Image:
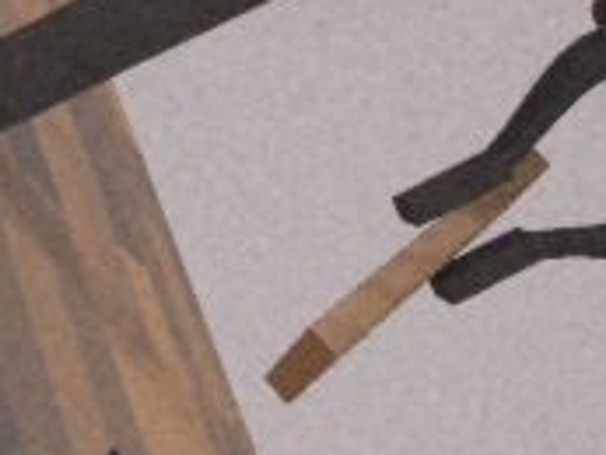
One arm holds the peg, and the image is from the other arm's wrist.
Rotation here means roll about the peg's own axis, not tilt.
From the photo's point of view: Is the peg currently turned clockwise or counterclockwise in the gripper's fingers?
Counterclockwise
